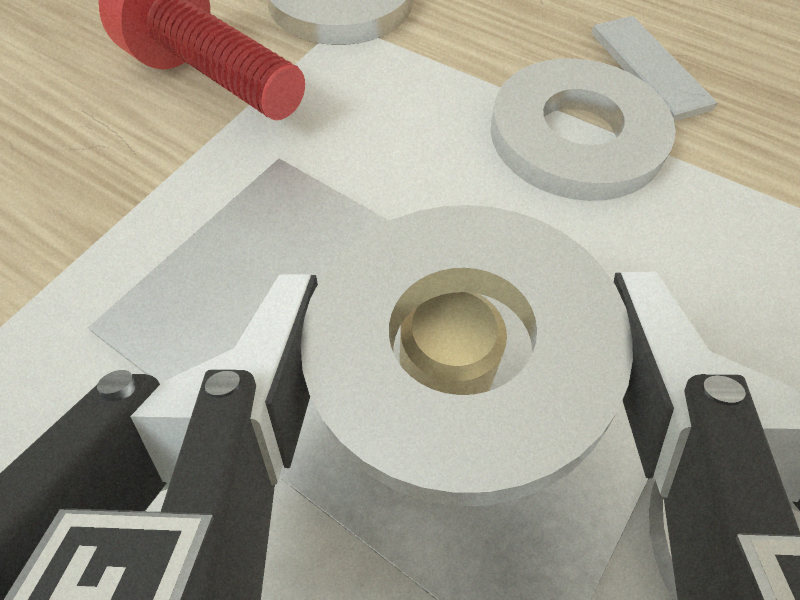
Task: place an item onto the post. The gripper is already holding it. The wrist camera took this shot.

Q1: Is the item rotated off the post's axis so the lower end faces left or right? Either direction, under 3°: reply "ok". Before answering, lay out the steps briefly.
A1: Lower end at (461, 349)
10 mm back along its center line: (461, 317)
If it were straight, that would be at (468, 319)
The difference has a component of 7.3 px left
At about 6.63 px/mm, that's 7.3 / 6.63 = 1.1 mm
Its rear end leans asin(1.1 / 10) = 6° that way, so its lower end points right
Answer: Right

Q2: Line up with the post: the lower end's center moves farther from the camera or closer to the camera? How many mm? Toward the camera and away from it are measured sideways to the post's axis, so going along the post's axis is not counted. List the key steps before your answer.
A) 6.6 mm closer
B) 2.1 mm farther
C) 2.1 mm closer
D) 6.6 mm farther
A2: Lower end at (461, 349), post at (454, 326)
Gap along the axis ≈ 4.8 mm
Pushed straight on, it lands at (459, 361)
Its miss has a component of 33.2 px closer to the camera
Scale that way ≈ 5.03 px/mm
Offset = 33.2 / 5.03 = 6.6 mm
Answer: D

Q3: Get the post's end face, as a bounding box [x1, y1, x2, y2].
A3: [411, 290, 497, 365]

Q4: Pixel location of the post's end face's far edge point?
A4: (462, 291)

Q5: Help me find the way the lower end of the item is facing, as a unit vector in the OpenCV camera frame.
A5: [0.09, 0.55, 0.83]

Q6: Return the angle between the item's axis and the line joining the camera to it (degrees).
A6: 29

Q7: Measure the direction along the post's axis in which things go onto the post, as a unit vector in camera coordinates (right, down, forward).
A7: [-0.01, 0.52, 0.86]
